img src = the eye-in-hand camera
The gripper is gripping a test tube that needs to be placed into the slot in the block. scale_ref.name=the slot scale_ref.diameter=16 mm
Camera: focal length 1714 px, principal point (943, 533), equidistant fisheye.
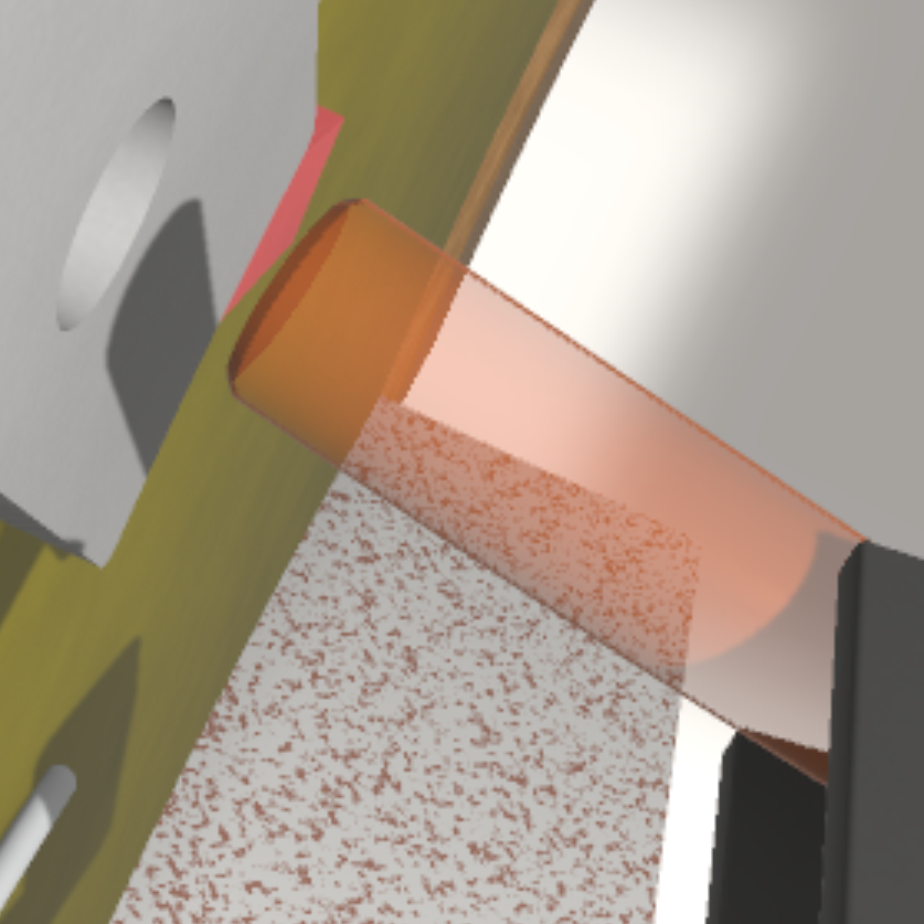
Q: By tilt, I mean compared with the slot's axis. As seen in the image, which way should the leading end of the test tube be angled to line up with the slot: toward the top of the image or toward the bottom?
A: bottom

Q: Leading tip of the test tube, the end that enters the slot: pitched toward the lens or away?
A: Away

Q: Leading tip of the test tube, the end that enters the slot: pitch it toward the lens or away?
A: Toward the lens

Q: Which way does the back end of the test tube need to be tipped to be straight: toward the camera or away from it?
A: The back end needs to be tipped away from the camera.
